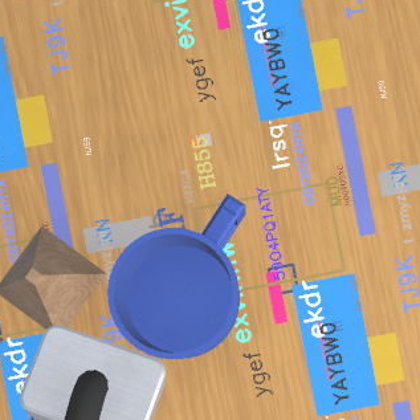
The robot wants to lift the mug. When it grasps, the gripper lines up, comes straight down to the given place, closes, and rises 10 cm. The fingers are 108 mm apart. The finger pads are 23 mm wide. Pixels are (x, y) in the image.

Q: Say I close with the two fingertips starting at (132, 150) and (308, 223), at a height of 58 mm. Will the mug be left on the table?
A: No
